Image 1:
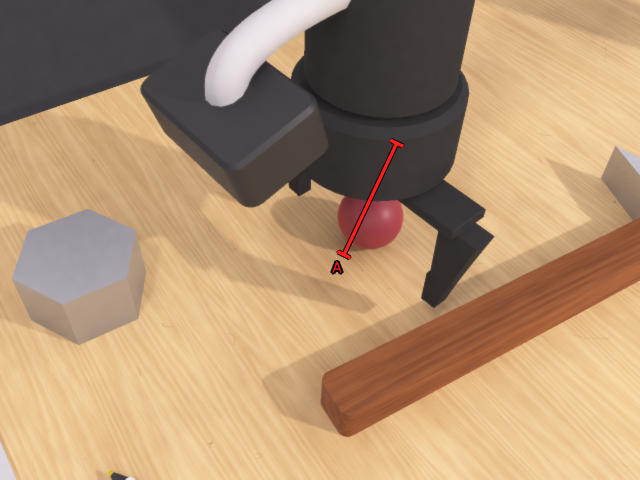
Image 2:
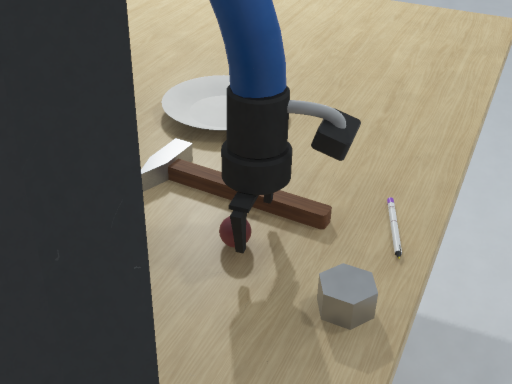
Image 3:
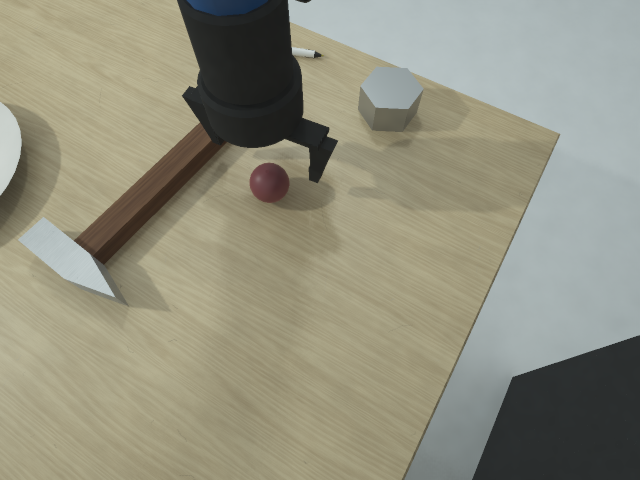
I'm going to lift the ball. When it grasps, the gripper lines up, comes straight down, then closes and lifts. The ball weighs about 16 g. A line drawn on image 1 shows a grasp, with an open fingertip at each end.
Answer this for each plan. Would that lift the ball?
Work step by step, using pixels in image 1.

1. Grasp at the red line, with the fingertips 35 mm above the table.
Open fingertips: (343, 254) and (396, 143)
Way in: clear.
The fingers overlap it by 2 mm from their tips.
They meet a corner or a slope.
That's too steep for friction to hold.
Answer: No
